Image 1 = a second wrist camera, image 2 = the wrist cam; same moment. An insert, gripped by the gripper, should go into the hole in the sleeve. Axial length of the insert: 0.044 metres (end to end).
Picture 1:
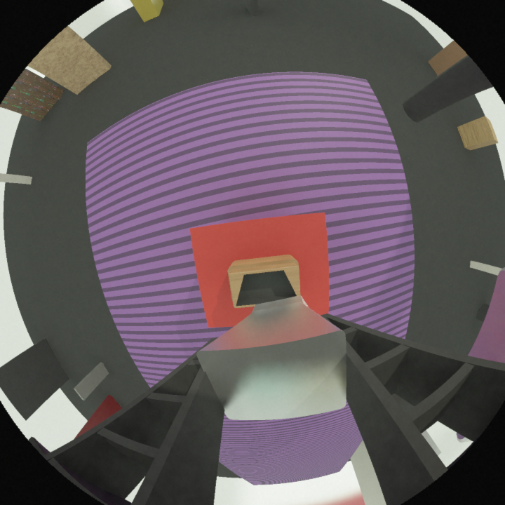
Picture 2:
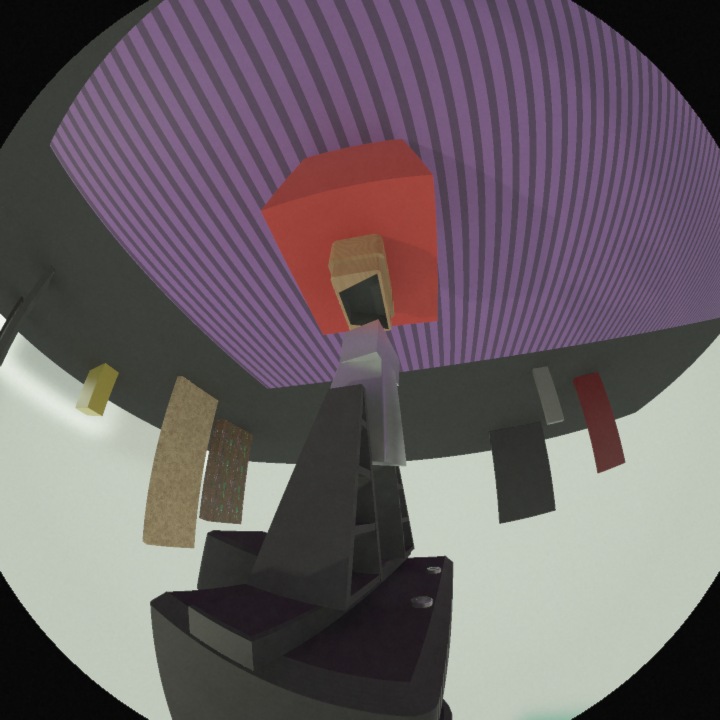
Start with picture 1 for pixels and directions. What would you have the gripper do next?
Tilt the insert's rear end 6.9 degrees to the right and 6.6 degrees further from the camera, pivoting on its leading end. Turn it 7.5 degrees clockwise, as seen from its rear end. Shift the insert 5.0 mm to the left and 4.7 mm nearer to the camera. Then guide it straight in.
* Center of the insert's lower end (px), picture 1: (281, 314)
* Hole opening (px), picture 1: (265, 288)
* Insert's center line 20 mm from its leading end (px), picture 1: (280, 337)
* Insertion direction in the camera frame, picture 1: [0.02, -0.14, 0.99]
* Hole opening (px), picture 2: (364, 306)
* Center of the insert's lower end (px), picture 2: (371, 342)
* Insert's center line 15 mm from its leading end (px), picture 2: (368, 379)
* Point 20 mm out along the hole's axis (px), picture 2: (363, 341)
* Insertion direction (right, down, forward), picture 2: [0.02, -0.84, 0.55]
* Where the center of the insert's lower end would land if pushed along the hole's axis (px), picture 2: (371, 297)
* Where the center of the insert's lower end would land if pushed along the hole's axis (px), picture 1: (275, 294)
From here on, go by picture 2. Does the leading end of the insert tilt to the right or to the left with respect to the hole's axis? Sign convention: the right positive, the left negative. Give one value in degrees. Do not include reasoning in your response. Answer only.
4.3
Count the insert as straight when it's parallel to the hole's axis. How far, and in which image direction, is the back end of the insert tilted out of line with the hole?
4.3° to the left
